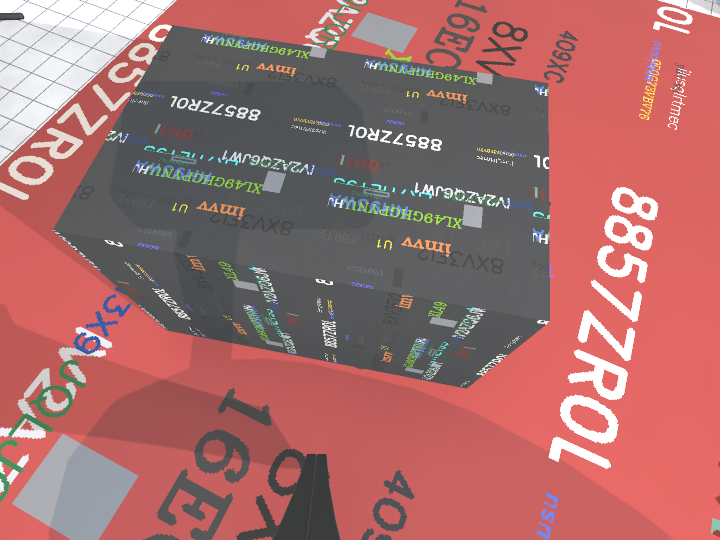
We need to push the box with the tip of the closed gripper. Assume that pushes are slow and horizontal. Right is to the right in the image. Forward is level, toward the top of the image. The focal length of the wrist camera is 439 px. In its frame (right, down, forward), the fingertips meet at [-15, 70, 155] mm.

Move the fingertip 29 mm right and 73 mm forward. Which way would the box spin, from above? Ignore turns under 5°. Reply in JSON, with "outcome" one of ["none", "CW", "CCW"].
{"outcome": "CCW"}

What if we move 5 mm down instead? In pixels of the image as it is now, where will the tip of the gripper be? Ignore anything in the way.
[317, 468]
